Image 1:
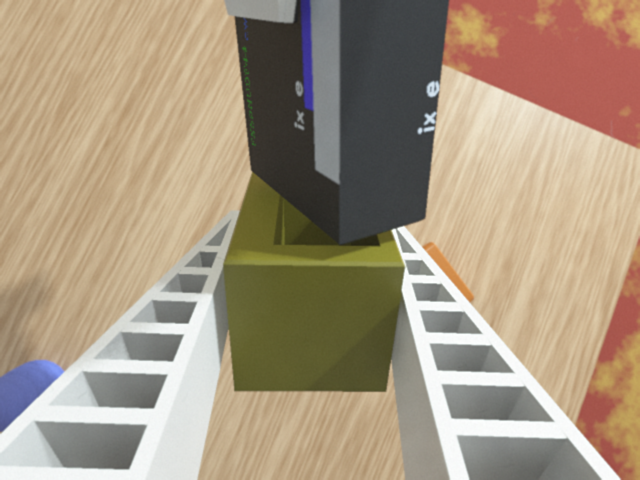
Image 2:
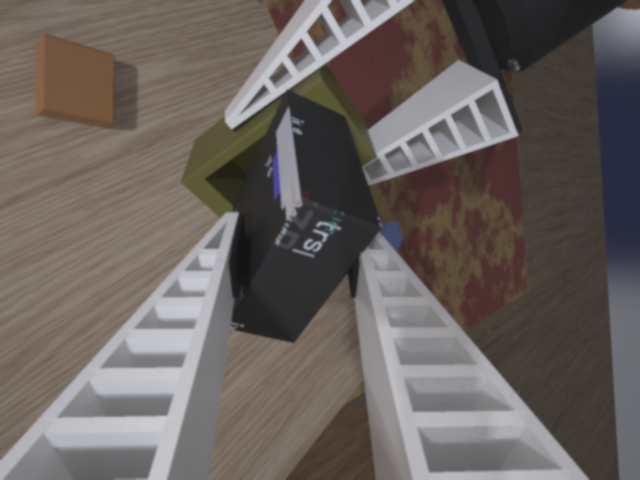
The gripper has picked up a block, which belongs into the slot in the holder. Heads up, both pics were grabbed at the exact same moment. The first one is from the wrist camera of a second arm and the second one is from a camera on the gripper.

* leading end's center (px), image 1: (326, 195)
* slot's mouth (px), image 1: (323, 198)
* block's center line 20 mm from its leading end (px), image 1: (325, 117)
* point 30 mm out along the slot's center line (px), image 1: (327, 83)
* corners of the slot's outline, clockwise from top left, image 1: (283, 165), (356, 167), (380, 246), (273, 244)
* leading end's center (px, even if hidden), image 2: (285, 160)
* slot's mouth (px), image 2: (275, 164)
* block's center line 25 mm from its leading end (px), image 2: (289, 199)
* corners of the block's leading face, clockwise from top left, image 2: (288, 91), (340, 115), (283, 215), (236, 199)
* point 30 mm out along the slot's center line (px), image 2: (275, 209)
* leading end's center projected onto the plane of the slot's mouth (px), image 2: (285, 155)
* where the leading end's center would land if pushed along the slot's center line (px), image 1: (326, 206)

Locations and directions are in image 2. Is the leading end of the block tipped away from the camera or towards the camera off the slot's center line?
towards

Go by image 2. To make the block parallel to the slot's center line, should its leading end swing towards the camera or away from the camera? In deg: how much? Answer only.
2° away

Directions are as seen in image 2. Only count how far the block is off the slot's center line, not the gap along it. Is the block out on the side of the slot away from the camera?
No

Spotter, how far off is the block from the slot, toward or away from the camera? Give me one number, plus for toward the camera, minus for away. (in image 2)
+3.8 mm

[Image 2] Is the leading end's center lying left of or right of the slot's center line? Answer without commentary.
right

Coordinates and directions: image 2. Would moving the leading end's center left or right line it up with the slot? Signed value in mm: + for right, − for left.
-3.8

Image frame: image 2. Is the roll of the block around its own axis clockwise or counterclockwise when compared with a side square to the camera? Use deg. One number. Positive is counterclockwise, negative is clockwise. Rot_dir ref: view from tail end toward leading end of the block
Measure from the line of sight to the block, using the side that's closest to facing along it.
-30

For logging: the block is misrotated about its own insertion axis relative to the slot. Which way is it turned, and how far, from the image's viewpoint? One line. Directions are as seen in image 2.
counterclockwise 27 degrees

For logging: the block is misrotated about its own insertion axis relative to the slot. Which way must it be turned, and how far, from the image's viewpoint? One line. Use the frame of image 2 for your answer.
clockwise 27 degrees

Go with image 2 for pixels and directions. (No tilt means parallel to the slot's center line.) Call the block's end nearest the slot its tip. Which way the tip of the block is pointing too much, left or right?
It points too much to the left.

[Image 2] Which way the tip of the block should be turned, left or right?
It should be turned to the right.

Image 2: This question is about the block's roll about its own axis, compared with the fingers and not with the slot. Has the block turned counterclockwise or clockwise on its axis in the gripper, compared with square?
clockwise
